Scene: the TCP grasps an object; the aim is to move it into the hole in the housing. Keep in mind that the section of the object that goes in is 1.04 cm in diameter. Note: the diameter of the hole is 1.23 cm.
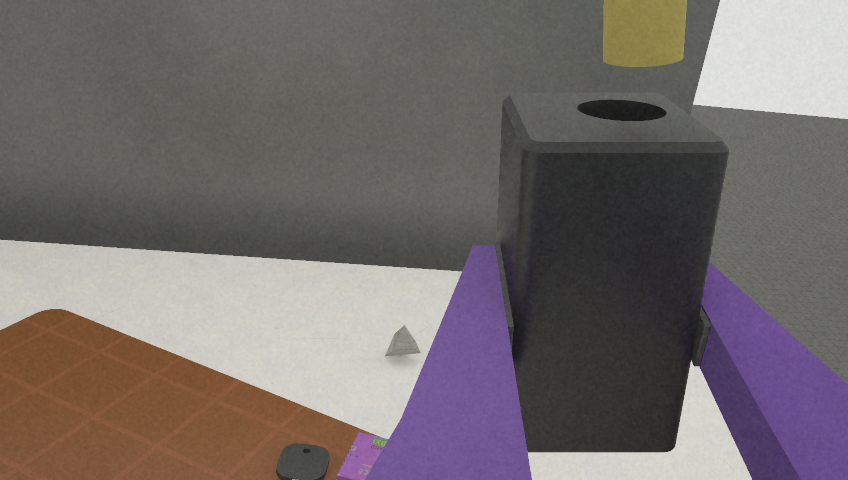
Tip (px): (642, 58)
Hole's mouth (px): (621, 109)
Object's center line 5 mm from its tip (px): (643, 20)
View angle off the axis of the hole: 76°
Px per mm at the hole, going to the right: 7.3
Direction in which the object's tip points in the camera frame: [0.09, 0.90, 0.42]

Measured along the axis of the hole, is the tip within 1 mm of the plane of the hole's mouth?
No
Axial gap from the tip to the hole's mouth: 7.4 mm
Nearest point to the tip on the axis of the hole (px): (627, 56)
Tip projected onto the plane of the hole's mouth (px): (635, 112)

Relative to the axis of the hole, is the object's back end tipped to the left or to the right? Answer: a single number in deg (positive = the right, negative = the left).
-5

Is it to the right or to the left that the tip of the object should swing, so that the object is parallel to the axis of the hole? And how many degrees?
5° left

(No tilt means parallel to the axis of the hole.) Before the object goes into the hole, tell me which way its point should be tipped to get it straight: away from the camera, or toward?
Toward

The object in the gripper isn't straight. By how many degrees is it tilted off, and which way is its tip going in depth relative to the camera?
2°, tip away from the camera

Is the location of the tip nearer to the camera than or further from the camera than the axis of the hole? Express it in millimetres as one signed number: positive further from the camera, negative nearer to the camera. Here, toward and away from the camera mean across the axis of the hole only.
-0.8

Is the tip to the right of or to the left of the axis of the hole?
Right

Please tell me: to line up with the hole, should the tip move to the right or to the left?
Left
